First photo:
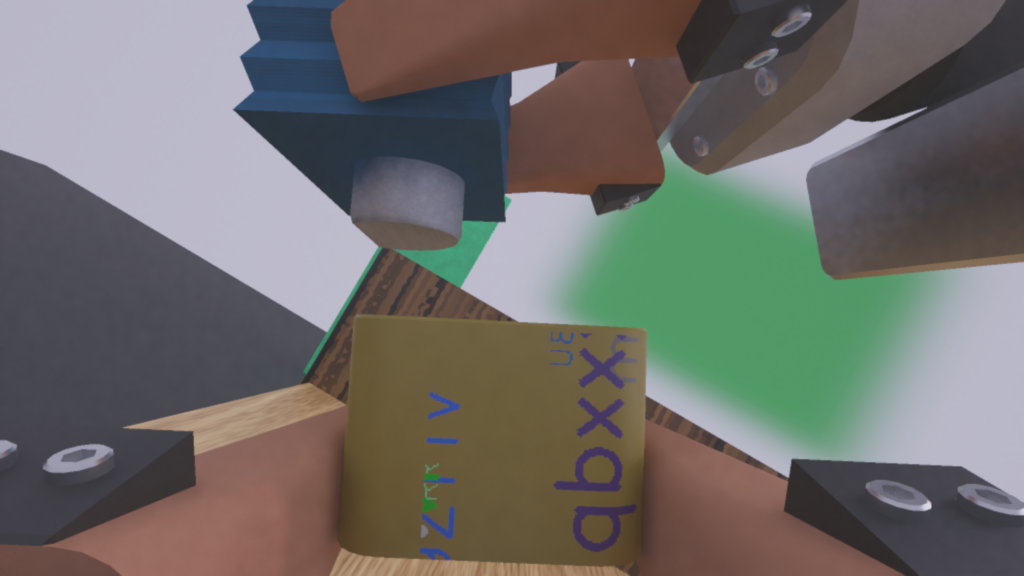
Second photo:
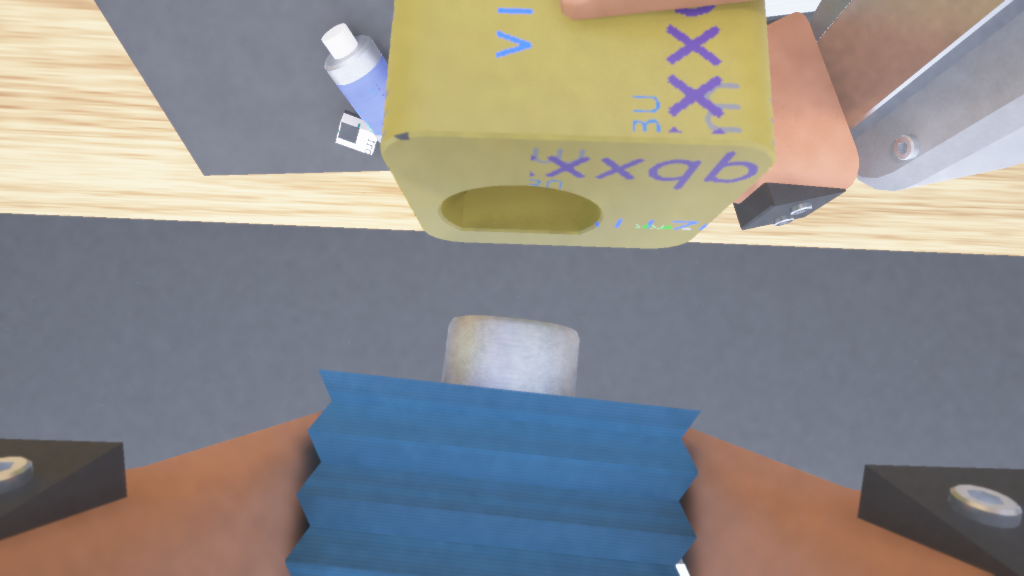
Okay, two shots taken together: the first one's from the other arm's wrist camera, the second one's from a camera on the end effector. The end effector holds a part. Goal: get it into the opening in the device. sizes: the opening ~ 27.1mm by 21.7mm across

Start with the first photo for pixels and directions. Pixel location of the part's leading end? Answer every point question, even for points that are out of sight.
(399, 237)
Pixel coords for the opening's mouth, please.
(471, 322)
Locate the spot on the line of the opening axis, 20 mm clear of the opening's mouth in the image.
(477, 225)
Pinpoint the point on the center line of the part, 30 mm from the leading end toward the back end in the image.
(410, 101)
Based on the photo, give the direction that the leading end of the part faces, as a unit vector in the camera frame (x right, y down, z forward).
[-0.04, 0.99, -0.15]
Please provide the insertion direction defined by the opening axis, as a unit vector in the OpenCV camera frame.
[-0.05, 1.00, -0.08]
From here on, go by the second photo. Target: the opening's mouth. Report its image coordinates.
(520, 217)
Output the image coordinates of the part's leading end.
(514, 326)
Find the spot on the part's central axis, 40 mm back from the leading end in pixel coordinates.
(491, 548)
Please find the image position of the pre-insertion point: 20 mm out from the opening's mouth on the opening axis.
(516, 334)
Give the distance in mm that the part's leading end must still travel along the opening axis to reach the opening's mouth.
16.7 mm
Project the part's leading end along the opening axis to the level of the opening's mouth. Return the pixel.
(517, 243)
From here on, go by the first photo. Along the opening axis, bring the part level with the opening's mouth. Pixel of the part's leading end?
(394, 318)
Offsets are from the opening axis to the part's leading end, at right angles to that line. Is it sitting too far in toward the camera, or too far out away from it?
Too far out away from it
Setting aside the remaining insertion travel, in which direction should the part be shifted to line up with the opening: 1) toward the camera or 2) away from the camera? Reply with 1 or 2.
1
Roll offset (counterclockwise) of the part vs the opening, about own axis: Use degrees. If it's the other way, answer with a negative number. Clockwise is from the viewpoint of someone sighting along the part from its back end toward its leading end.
-2
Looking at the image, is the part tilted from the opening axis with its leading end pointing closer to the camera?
Yes
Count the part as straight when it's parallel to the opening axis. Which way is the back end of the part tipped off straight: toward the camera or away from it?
The back end is tipped away from the camera.
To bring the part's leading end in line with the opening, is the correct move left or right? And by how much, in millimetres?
Right, 15.6 mm
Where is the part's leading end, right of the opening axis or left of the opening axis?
Left
